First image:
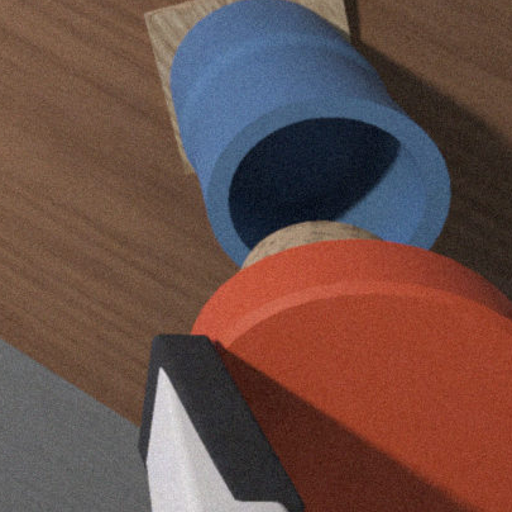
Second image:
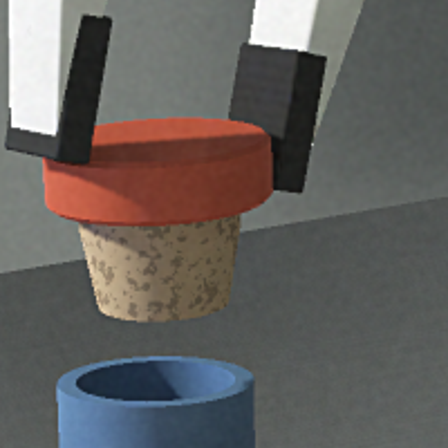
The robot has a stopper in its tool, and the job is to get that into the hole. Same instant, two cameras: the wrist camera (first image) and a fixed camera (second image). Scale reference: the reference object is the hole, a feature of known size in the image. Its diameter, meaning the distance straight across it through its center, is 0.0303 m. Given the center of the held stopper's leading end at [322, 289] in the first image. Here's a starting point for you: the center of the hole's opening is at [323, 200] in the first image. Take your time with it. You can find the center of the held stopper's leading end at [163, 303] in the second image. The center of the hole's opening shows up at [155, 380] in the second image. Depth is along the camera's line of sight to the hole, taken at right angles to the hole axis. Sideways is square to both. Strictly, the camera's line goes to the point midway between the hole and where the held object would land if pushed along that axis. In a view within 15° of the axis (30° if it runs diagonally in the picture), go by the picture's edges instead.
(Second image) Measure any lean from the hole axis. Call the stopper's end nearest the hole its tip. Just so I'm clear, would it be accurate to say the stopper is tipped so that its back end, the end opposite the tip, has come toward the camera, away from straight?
Yes

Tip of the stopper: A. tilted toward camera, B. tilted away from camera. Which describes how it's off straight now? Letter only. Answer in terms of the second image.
B

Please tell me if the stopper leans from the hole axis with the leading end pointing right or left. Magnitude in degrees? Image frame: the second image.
right, 1 degree

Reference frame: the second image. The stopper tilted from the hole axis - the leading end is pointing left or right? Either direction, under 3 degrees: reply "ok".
ok

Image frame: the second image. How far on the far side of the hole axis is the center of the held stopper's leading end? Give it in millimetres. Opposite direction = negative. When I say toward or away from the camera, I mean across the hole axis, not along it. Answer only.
-7.8
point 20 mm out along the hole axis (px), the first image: [357, 261]
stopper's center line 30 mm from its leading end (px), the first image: [370, 429]
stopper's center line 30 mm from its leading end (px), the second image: [156, 143]
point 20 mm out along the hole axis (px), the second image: [152, 277]
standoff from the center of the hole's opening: 16.7 mm
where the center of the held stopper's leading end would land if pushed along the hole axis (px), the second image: [165, 390]
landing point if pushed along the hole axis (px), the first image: [298, 237]
